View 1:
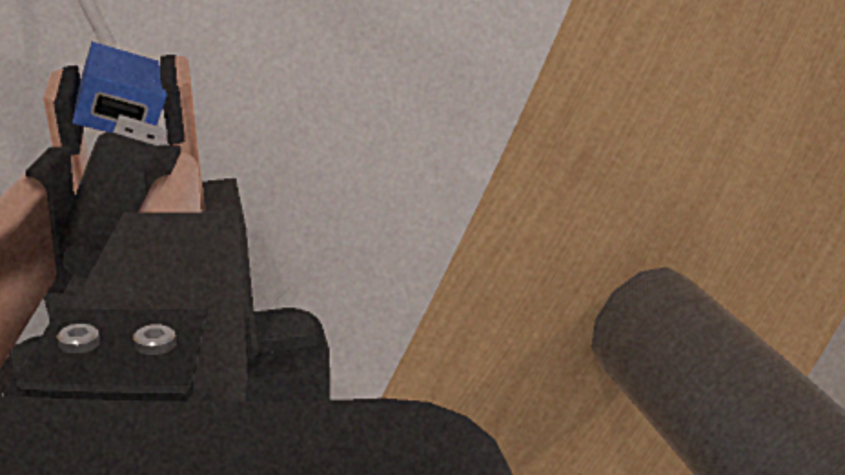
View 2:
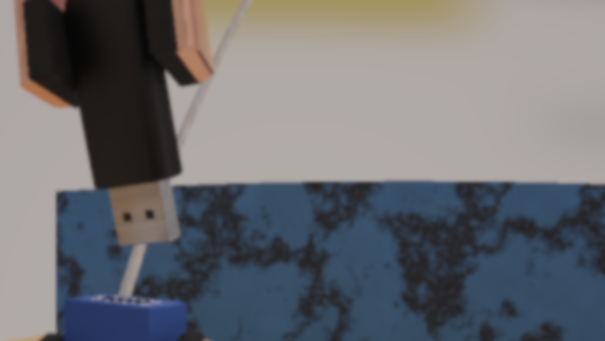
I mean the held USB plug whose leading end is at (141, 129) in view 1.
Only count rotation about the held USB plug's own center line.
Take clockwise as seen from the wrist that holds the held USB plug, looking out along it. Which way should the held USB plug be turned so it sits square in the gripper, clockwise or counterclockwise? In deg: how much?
20° counterclockwise
